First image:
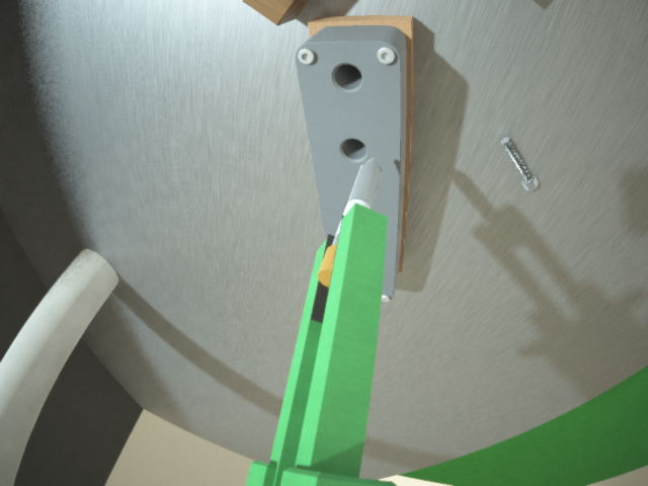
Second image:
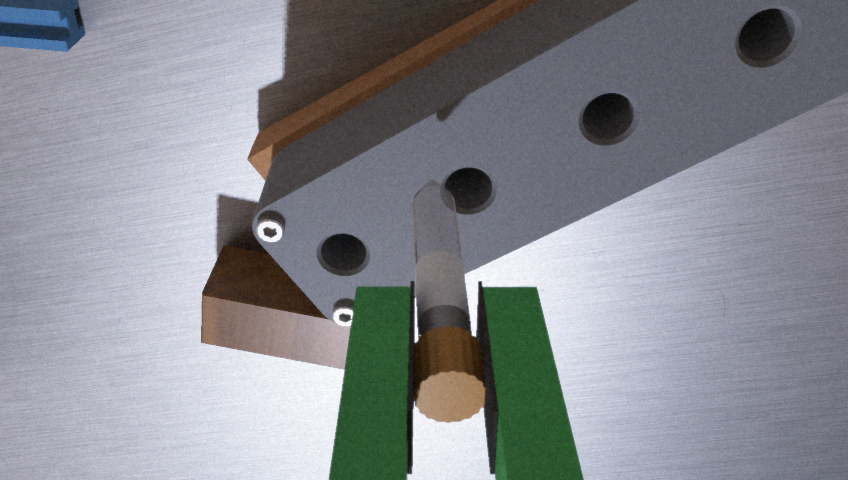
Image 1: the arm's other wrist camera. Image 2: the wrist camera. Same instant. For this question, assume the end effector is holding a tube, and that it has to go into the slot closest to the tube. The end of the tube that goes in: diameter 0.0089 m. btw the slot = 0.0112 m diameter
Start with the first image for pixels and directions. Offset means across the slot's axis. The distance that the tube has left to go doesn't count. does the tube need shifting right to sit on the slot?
no
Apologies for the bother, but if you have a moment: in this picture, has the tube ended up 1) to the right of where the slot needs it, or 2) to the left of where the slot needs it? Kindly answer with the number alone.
1
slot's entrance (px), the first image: [353, 150]
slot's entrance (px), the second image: [468, 190]
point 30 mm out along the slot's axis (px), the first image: [337, 192]
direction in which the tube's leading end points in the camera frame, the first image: [0.29, -0.75, 0.60]
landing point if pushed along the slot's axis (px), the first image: [378, 146]
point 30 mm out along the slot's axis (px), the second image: [475, 268]
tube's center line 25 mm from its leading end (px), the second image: [437, 253]
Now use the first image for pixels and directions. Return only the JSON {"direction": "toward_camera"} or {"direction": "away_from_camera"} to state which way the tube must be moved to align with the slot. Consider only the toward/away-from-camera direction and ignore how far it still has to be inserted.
{"direction": "away_from_camera"}
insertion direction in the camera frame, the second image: [0.00, -0.57, 0.82]
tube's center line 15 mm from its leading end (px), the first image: [367, 181]
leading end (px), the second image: [431, 184]
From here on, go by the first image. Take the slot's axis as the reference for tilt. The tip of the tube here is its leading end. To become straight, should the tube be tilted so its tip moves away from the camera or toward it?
It should be tilted so its tip moves away from the camera.
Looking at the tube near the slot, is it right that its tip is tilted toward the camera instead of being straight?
Yes
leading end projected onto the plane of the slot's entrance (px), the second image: [431, 160]
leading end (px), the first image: [374, 159]
